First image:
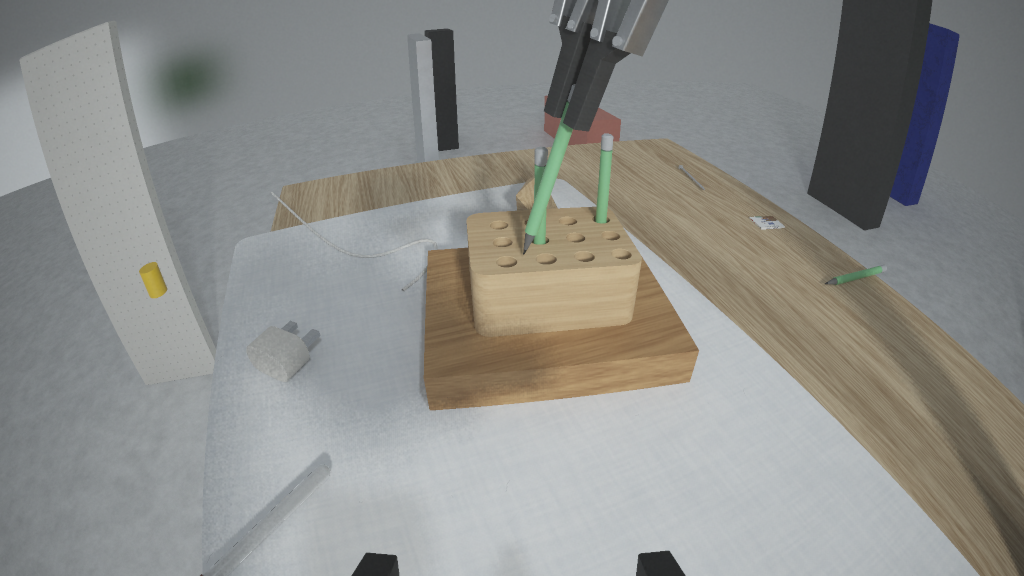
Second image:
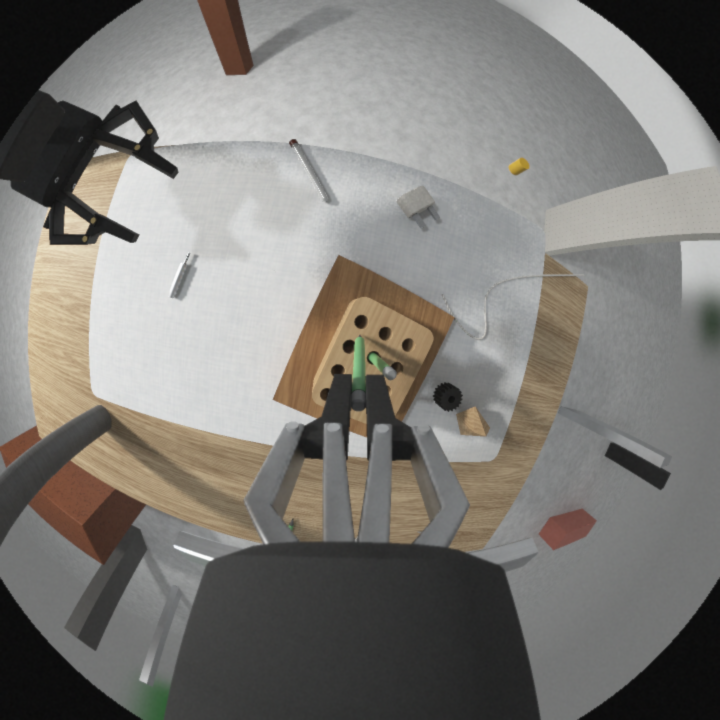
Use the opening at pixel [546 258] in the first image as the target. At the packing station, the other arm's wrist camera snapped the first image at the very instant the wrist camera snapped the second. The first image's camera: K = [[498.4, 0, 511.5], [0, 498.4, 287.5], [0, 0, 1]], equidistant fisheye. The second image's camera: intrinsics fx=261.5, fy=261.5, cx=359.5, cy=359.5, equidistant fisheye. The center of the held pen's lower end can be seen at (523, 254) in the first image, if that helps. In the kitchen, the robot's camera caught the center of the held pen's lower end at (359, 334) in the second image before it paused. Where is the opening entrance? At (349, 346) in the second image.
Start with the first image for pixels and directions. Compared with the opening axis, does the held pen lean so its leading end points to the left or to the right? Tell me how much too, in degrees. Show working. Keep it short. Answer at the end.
Leading end at (523, 254)
50 mm back along its center line: (550, 174)
If it were straight, that would be at (523, 171)
The difference has a component of 26.5 px to the right
At about 1.93 px/mm, that's 26.5 / 1.93 = 13.7 mm
Its rear end leans asin(13.7 / 50) = 16° that way, so its leading end points to the left
Answer: 16° left
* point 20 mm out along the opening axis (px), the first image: (547, 227)
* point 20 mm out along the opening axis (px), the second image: (352, 350)
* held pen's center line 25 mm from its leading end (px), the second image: (359, 346)
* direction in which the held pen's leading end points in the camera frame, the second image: [0.01, -0.42, 0.91]
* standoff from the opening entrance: 2.1 mm
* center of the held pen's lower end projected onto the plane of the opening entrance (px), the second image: (359, 334)
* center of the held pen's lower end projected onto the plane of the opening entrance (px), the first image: (523, 257)
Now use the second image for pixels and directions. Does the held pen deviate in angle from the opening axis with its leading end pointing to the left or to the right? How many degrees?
8° right
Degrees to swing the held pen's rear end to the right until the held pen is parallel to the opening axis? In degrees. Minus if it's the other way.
8
